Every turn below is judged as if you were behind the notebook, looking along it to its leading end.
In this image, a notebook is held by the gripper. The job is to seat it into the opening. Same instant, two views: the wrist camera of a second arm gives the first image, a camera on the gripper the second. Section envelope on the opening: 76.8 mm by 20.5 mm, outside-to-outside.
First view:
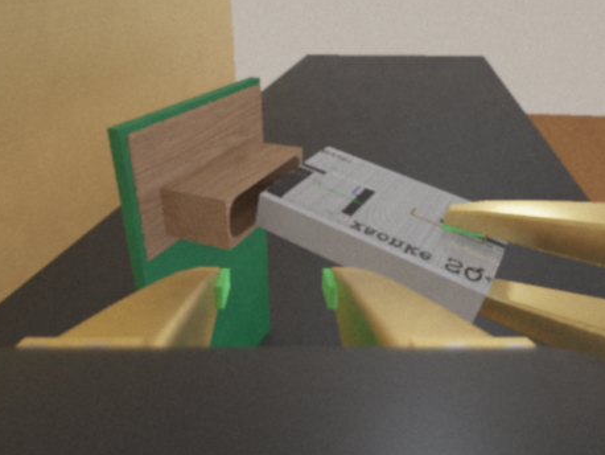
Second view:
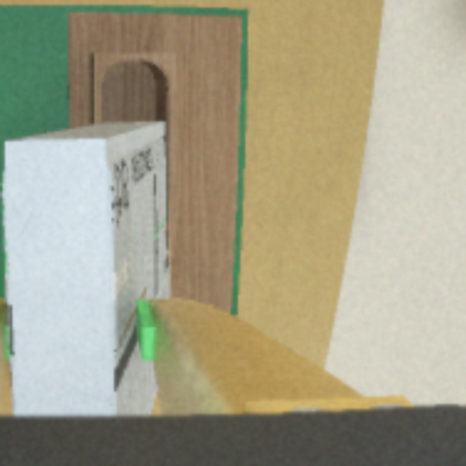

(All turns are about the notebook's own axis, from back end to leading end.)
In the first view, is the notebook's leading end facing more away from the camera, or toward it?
Away
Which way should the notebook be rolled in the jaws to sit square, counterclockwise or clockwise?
Clockwise
